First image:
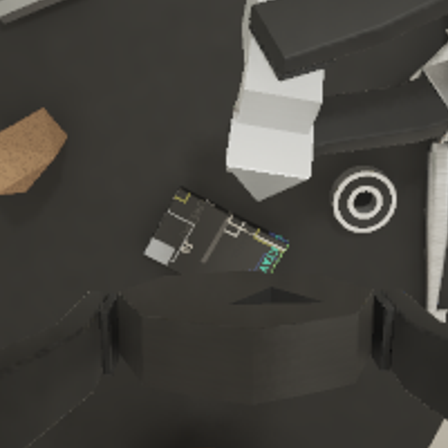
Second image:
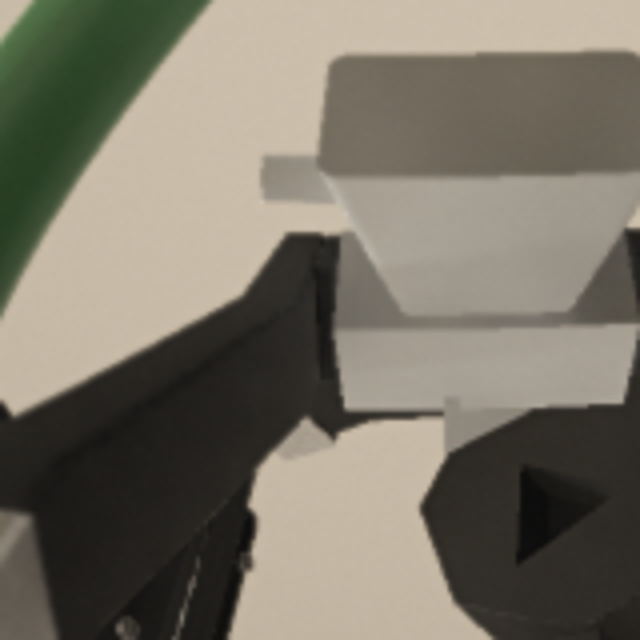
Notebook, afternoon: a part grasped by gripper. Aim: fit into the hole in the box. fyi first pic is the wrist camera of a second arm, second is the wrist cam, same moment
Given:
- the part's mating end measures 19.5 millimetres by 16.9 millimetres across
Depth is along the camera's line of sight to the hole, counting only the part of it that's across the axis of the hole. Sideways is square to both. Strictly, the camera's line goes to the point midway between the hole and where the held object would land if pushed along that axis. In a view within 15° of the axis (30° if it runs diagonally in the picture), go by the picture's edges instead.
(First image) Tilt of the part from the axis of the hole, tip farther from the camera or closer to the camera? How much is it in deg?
Closer, 29°
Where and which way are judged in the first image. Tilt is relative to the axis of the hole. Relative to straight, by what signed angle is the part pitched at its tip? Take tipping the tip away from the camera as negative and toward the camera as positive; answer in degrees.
+29°
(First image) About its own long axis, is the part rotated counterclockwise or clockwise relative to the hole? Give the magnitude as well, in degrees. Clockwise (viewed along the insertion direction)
Counterclockwise, 4°
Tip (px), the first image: (264, 183)
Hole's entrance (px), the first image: (275, 297)
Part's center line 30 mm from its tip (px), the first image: (275, 79)
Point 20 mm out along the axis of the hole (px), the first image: (276, 213)
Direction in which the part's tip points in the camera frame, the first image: [-0.13, 0.83, -0.55]
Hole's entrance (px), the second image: (553, 505)
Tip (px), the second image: (481, 401)
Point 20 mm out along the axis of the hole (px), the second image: (500, 440)
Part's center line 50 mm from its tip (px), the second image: (488, 176)
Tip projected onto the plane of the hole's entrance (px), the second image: (554, 492)
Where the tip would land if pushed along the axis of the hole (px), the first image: (263, 297)
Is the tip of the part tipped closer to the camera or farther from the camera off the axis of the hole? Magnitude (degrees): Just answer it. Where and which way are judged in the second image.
Farther, 22°
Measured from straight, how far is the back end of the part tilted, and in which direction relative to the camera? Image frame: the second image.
22°, toward the camera
